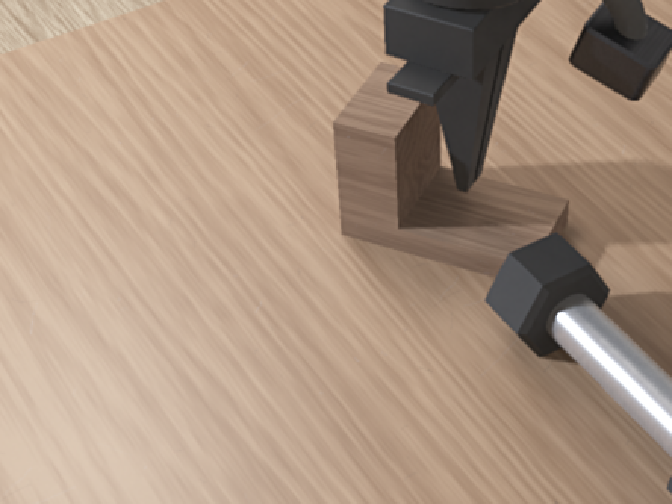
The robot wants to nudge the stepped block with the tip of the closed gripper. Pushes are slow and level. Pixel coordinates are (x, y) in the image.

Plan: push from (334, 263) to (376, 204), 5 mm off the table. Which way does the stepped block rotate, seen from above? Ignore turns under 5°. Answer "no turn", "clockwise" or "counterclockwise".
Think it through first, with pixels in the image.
In the image, it goes mostly up.
The center of mass is at (419, 177). Projected to the push's height, it's at (420, 211).
The push's line passes left of the center of mass.
Pushing up, left of the center of mass, turns it clockwise.
Answer: clockwise
